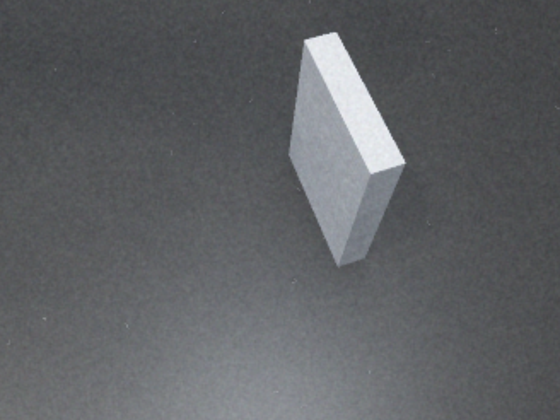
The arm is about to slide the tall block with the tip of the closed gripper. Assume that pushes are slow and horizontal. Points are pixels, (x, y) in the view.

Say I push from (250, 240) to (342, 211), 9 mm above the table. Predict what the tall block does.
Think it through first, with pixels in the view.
In the view, it goes mostly right.
The center of mass is at (337, 158). Projected to the push's height, it's at (327, 196).
The push's line passes below the center of mass.
Pushing right, below the center of mass, turns it counterclockwise.
Answer: It slides, and turns counterclockwise by about 25° (seen from above).
